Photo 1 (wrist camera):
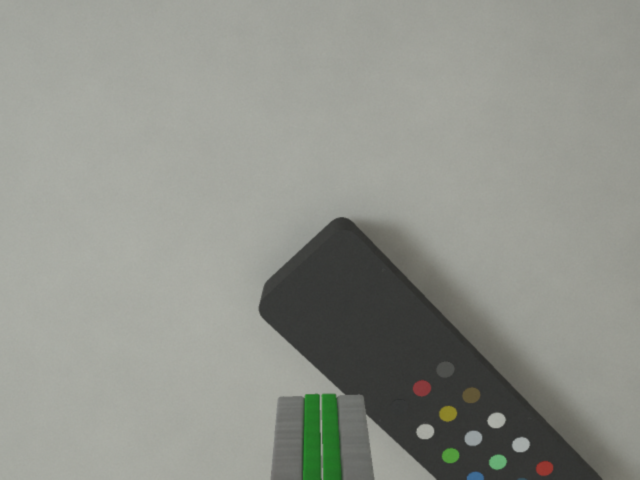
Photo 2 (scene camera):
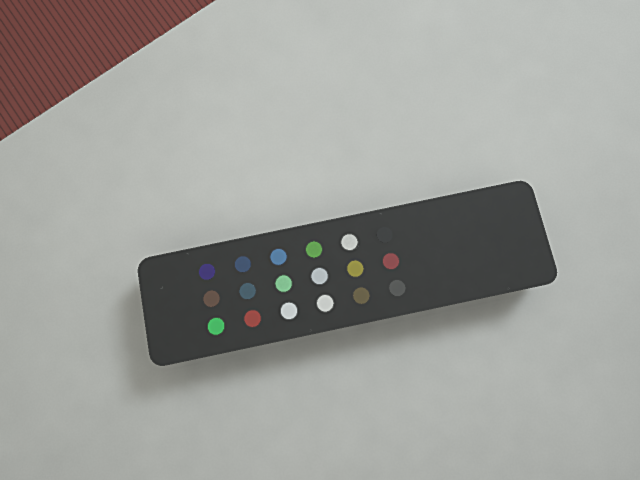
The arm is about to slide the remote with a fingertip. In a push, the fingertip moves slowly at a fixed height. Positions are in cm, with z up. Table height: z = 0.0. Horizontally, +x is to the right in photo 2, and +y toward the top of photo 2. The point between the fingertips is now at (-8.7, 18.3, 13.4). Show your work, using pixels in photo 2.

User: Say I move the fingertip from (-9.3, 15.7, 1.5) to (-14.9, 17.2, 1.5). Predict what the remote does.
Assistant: Center of mass: (345, 272)
Path: (547, 315) to (418, 282)
Looking along the push, its line passes 0.4 cm right of the center of mass.
The fingertip meets that side 63° from head-on, so it slides along it, and the force ends up right of the center of mass.
That turns it counterclockwise.
Answer: It slides, and turns counterclockwise by about 15° (seen from above).
